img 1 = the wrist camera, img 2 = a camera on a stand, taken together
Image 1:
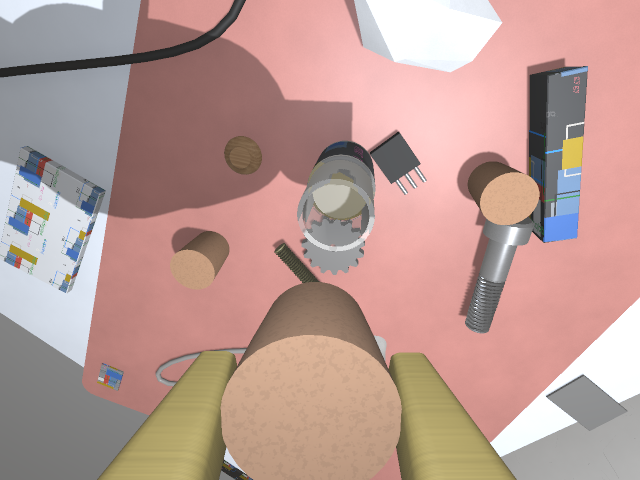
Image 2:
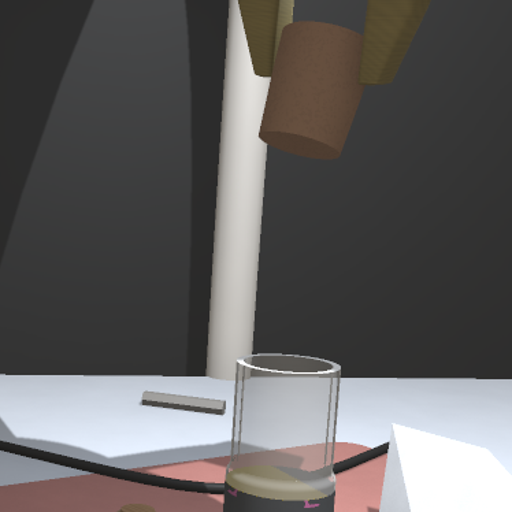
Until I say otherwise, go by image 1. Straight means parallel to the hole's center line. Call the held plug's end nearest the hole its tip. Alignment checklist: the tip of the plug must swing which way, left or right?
right

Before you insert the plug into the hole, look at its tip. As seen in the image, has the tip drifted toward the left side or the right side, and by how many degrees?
The left side, 3 degrees

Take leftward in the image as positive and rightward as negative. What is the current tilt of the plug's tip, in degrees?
3°

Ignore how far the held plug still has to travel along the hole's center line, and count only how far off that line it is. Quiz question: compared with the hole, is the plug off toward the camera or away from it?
Away from it

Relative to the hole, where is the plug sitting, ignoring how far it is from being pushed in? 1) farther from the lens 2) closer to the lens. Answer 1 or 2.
1

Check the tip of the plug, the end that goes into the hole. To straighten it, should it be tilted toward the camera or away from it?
Toward the camera

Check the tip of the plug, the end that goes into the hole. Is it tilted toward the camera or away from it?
Away from it

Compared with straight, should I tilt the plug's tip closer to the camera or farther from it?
Closer to the camera.
